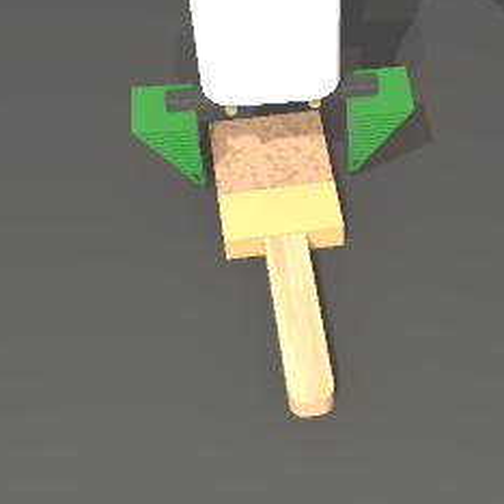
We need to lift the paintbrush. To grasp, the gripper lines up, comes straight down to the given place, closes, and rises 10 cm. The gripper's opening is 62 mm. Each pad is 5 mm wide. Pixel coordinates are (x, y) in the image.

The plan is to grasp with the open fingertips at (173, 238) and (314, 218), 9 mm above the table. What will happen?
A finger hits the paintbrush on the way in.
